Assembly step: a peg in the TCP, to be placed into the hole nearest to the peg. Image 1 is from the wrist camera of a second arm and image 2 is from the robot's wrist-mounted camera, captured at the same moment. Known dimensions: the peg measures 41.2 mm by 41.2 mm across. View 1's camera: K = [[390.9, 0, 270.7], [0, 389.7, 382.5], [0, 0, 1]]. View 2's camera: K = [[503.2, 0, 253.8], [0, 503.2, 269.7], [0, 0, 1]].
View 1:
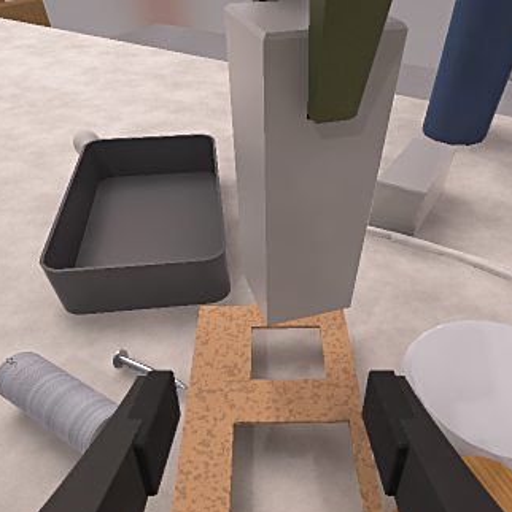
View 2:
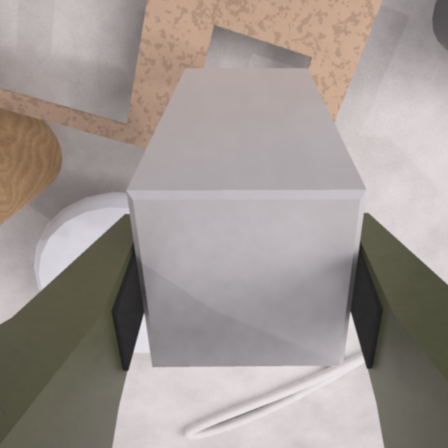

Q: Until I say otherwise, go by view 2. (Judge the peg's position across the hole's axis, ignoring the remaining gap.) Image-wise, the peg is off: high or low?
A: Low
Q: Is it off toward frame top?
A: No
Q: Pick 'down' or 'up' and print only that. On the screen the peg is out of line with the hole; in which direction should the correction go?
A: up
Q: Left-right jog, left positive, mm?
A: -1 mm
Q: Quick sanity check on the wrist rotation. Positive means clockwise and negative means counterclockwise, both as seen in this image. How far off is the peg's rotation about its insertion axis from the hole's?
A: -17°
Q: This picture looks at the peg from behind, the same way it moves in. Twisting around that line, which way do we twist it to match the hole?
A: Clockwise.
